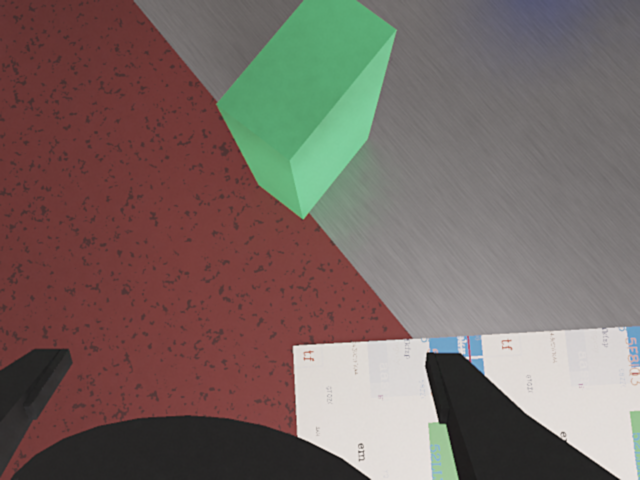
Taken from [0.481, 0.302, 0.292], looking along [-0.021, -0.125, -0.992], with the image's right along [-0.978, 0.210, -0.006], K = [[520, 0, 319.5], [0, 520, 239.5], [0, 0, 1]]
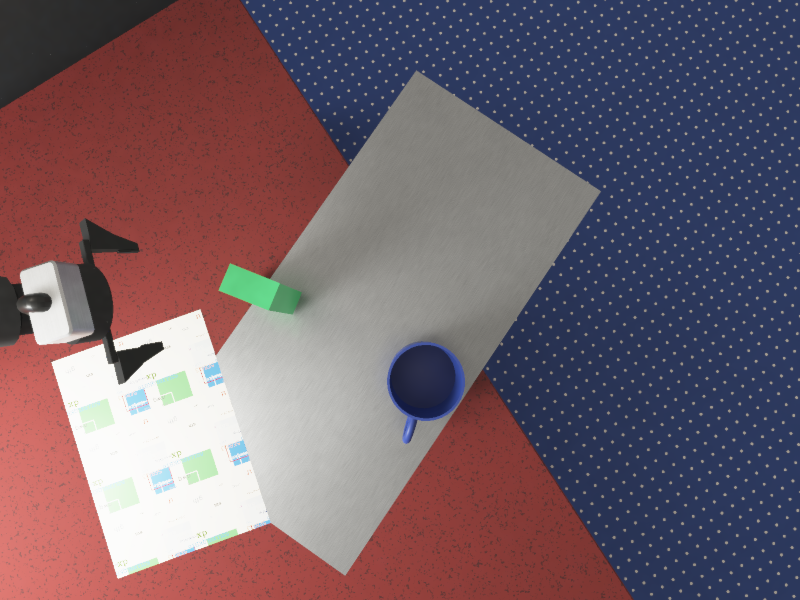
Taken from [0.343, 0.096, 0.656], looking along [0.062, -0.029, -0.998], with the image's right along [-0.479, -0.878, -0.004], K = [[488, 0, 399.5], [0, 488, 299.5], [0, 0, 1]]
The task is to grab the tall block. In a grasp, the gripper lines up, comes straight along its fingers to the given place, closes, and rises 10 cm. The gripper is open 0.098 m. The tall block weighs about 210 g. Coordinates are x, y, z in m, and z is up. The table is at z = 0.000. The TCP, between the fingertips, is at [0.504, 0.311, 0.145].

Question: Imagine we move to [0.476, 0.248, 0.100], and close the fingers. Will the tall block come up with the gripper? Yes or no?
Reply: No

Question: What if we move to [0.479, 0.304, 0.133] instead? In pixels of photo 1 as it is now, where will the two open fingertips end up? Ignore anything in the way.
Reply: [169, 310] and [493, 313]

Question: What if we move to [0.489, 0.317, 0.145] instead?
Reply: [127, 365] and [482, 368]

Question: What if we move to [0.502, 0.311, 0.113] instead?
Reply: [122, 344] and [412, 347]

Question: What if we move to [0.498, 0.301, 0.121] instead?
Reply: [120, 313] and [422, 316]

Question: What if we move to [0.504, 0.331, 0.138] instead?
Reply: [92, 423] and [437, 427]

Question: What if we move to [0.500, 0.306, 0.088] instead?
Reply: [149, 324] and [403, 327]

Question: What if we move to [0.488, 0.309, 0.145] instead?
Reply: [126, 334] and [478, 337]

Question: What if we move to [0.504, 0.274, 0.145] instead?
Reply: [52, 224] and [394, 227]
